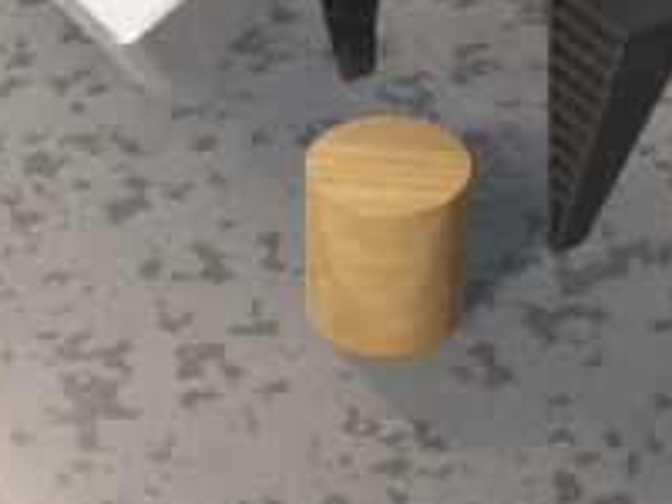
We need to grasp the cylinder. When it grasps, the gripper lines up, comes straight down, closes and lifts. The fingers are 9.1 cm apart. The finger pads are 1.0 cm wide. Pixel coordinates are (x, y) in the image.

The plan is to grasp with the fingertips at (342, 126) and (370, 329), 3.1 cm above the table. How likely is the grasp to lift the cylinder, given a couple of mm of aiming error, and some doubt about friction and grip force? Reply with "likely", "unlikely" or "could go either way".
likely
